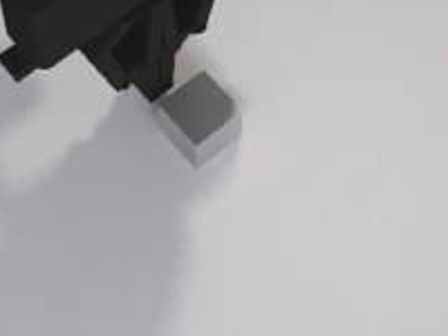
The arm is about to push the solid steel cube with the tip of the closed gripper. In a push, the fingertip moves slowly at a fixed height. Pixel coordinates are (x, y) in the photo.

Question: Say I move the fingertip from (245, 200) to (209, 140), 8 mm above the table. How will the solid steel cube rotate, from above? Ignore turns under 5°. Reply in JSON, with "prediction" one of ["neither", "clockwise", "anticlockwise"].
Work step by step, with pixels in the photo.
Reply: In the photo, it goes mostly up.
The center of mass is at (200, 119). Projected to the push's height, it's at (200, 124).
The push's line passes through the center of mass.
Pushing up, through the center of mass, slides it with almost no turn.
Answer: {"prediction": "neither"}
